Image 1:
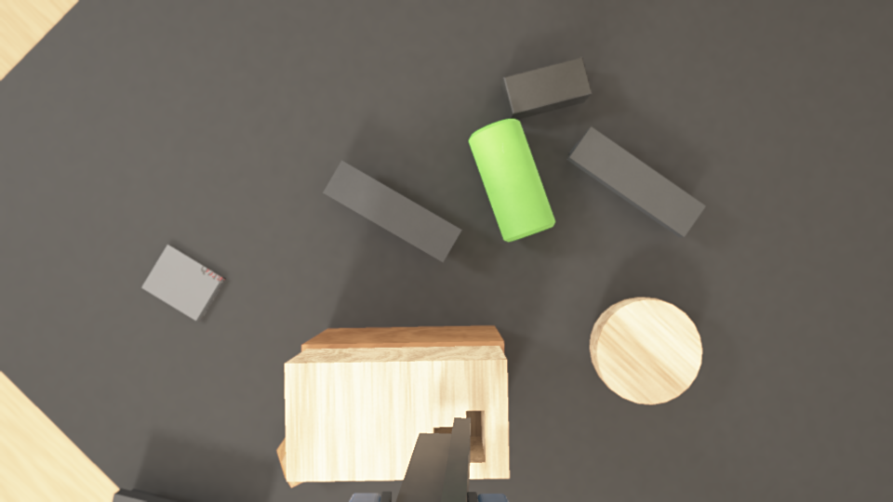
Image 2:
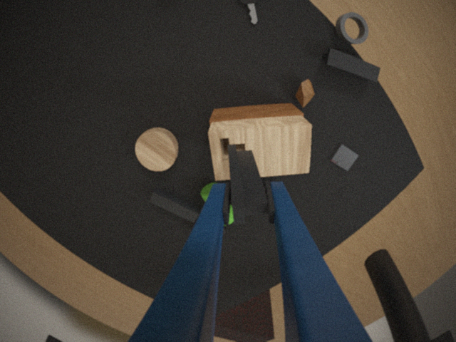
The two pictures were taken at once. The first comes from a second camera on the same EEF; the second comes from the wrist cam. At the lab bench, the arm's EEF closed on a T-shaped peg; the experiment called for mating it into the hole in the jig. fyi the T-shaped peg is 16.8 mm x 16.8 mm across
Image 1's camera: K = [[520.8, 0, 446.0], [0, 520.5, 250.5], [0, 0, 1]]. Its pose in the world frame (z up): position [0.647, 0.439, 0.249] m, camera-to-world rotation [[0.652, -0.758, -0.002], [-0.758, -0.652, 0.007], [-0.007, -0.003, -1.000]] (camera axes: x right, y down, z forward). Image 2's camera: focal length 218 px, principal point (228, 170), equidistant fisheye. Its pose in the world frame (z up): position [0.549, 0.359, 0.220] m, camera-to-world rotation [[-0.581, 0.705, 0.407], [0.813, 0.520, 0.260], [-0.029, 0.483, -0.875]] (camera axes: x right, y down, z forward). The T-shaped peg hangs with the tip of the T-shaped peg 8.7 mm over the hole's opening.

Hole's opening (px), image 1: (459, 436)
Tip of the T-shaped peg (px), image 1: (444, 442)
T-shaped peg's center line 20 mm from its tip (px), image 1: (439, 468)
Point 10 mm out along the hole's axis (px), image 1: (459, 447)
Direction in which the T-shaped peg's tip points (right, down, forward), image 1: [0.06, 0.00, 1.00]
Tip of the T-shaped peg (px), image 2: (240, 154)
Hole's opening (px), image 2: (233, 148)
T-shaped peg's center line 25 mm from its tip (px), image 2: (243, 171)
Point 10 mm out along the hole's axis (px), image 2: (233, 154)
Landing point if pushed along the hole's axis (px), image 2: (240, 149)
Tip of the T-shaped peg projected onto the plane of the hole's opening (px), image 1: (444, 433)

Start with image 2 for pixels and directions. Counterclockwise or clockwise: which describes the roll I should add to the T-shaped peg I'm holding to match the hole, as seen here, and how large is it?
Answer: Counterclockwise, 2°.

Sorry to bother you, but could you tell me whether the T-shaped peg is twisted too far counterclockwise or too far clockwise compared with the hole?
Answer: Clockwise

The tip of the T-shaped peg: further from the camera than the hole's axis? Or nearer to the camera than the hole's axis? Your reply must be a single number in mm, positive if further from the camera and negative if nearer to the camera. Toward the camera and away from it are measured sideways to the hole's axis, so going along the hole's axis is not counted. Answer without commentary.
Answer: 1

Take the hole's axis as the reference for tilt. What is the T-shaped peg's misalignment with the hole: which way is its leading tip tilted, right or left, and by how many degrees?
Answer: Left, 3 degrees
